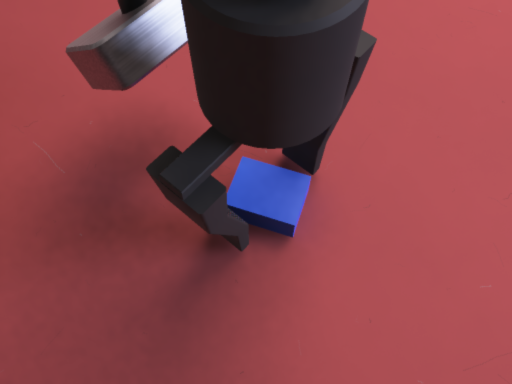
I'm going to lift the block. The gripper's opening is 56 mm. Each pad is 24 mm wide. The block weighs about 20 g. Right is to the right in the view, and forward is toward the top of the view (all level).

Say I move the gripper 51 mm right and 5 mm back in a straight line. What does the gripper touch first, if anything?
The block
